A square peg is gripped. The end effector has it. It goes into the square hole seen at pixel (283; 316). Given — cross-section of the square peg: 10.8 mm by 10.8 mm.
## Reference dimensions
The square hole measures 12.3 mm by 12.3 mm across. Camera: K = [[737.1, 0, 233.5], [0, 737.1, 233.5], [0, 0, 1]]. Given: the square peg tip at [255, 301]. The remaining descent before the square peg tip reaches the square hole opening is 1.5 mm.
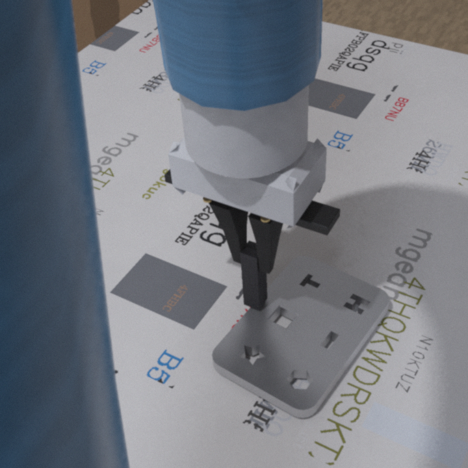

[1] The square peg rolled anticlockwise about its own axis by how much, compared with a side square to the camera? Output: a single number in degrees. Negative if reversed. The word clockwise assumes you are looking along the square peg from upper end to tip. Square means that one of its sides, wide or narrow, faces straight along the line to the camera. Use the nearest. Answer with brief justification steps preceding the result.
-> Across its tip, its midline runs from [247, 298] to [263, 304]
Square to the camera, that would run from [246, 301] to [264, 301]
So it's rolled about 30° clockwise
Answer: -30
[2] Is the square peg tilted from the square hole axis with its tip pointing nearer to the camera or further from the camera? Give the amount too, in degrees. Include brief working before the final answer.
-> If it were straight, the square peg would be seen about 41° from end-on
It's seen about 40° from end-on
Its upper end leans 41 - 40 = 1° nearer to the camera, so its tip points further from the camera
Answer: 1° further
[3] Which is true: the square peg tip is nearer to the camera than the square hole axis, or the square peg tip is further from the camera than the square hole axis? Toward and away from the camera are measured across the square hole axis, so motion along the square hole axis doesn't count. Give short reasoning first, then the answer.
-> Tip at [255, 301], square hole at [283, 316]
Gap along the axis ≈ 1.5 mm
Pushed straight in, it lands at [255, 303]
Its miss has a component of 14.1 px further from the camera
Scale that way ≈ 1.27 px/mm
Offset = 14.1 / 1.27 = 11.1 mm
Answer: Further
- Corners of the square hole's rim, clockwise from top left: [279, 305], [297, 314], [286, 327], [268, 318]
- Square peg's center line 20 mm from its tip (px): [254, 279]
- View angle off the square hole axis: 39°
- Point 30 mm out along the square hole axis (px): [282, 283]
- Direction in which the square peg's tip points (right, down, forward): [0.05, 0.71, 0.70]
